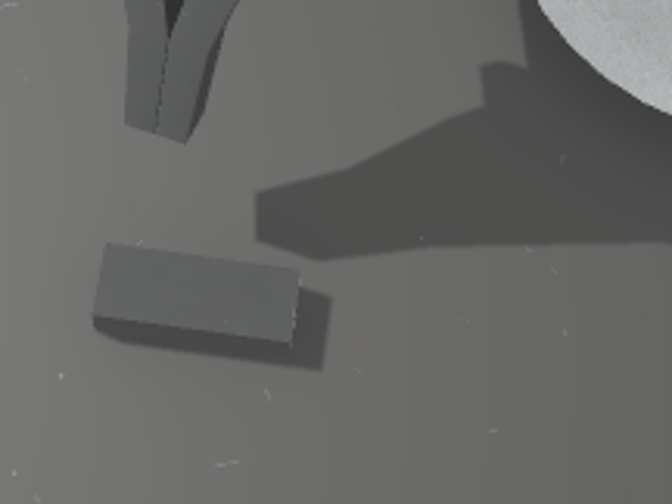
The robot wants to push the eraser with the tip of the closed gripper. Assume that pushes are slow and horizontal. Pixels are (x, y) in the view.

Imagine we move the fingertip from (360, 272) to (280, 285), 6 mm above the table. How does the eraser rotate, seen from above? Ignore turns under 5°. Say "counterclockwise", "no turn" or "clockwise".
no turn
